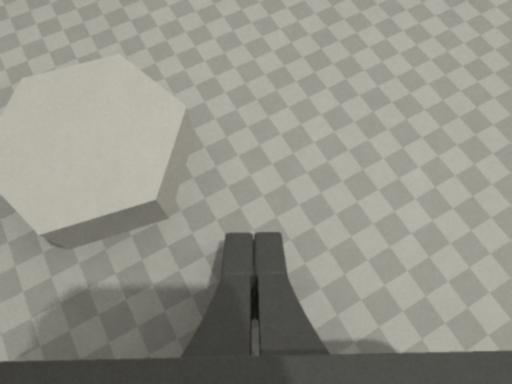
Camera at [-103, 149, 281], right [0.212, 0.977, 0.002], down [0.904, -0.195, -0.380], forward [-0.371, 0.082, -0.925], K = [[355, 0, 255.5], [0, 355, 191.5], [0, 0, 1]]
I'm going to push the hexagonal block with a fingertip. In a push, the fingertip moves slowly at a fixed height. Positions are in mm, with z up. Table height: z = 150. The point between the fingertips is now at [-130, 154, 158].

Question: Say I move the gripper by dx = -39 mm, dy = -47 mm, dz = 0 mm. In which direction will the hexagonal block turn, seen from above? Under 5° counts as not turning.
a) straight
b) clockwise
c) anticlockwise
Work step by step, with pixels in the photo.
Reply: The push goes from [253, 254] to [111, 182].
In the photo, it goes mostly left.
The center of mass is at [95, 148]. Projected to the push's height, it's at [98, 151].
The push's line passes below the center of mass.
Pushing left, below the center of mass, turns it clockwise.
Answer: b

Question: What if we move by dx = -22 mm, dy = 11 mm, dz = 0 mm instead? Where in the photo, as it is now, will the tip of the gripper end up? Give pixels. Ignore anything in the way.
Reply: [270, 190]

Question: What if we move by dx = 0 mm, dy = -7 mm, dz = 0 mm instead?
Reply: [235, 258]
